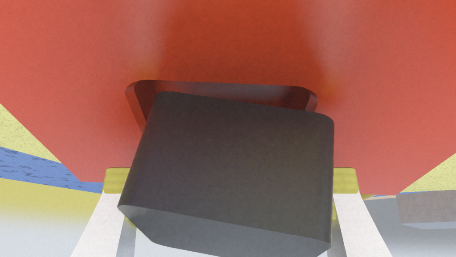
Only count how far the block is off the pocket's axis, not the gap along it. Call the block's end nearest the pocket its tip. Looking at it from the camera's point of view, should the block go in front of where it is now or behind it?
behind
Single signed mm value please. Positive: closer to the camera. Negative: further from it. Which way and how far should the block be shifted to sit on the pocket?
-1.6
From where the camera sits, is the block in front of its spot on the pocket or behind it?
in front
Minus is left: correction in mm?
-6.1 mm
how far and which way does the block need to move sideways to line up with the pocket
6.1 mm left
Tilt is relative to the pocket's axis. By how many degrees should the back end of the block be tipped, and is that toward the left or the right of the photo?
7.8°, toward the right.
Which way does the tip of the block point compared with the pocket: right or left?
Right
